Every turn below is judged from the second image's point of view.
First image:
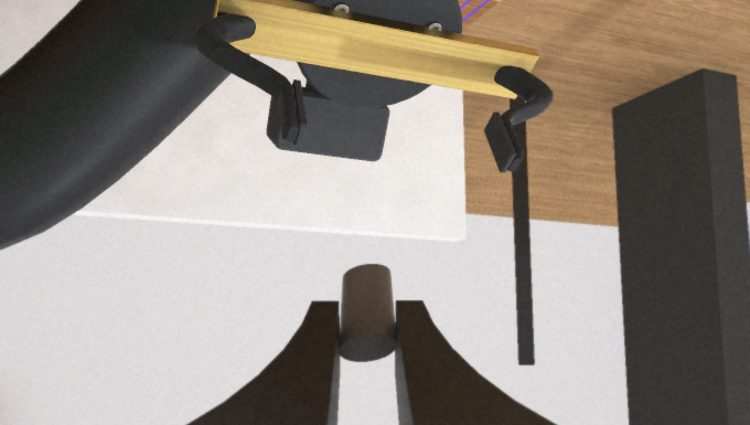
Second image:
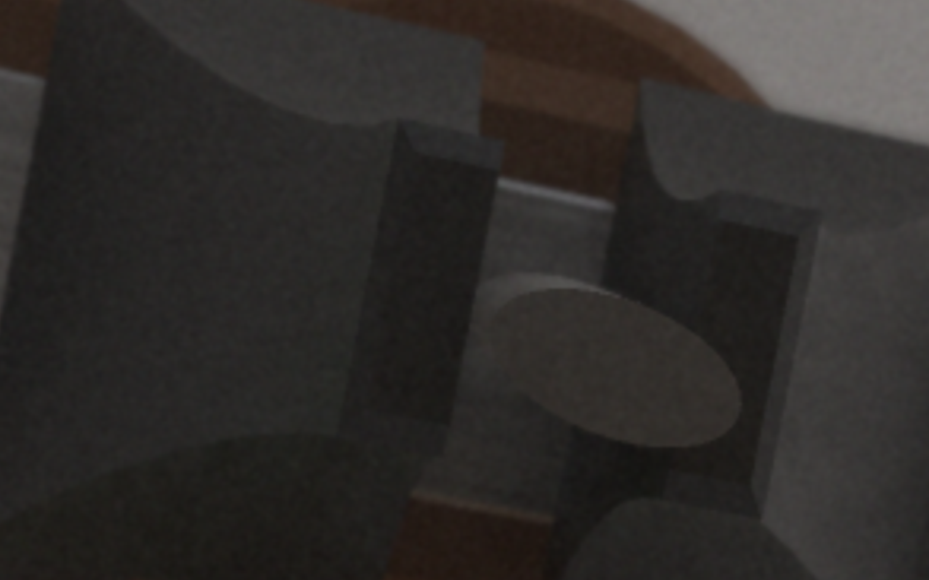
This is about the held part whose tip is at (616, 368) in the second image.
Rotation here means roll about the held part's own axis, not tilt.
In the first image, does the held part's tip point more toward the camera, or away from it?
away

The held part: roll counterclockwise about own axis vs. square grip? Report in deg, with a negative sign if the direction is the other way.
-10
